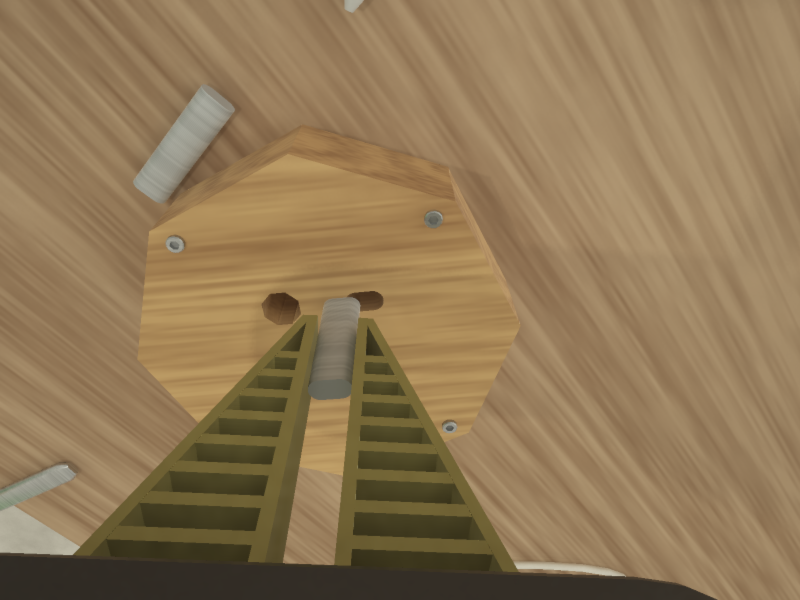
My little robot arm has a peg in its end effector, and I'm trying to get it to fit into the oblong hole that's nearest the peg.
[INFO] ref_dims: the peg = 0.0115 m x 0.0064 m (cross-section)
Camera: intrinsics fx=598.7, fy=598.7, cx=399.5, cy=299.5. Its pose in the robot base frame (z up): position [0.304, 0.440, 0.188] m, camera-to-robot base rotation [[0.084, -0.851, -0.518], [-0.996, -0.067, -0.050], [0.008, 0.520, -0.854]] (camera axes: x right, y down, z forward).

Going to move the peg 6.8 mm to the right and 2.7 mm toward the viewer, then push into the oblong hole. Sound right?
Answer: Yes. It's already straight, so go ahead.
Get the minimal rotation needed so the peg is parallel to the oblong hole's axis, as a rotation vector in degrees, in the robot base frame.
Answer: [0, 0, 0]
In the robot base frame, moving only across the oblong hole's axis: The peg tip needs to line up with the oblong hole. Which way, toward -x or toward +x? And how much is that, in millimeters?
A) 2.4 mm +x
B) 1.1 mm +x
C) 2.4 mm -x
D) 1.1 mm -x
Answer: A
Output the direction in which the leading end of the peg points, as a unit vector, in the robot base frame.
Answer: [0.00, 0.00, -1.00]
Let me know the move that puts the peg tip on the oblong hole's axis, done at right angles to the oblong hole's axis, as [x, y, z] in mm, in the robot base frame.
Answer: [2.4, -6.9, 0.0]
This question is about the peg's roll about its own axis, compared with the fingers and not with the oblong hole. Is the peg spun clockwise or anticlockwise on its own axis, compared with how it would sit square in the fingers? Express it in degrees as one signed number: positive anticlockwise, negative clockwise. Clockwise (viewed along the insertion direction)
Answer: 9
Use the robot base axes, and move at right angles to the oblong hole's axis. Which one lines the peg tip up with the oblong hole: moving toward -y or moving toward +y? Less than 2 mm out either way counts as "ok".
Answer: -y
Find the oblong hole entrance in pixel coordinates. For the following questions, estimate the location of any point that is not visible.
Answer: [364, 301]
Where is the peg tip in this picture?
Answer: [341, 306]
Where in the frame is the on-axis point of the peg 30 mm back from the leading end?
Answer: [333, 365]
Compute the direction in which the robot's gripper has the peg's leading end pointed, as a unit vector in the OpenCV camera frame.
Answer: [-0.01, -0.52, 0.85]
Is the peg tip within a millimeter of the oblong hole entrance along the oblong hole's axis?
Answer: Yes
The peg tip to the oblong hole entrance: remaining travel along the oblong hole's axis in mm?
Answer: 0.1 mm
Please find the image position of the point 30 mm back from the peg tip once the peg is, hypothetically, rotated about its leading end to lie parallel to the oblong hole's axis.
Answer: [333, 365]
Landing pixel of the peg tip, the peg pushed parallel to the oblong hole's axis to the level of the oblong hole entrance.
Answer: [341, 306]
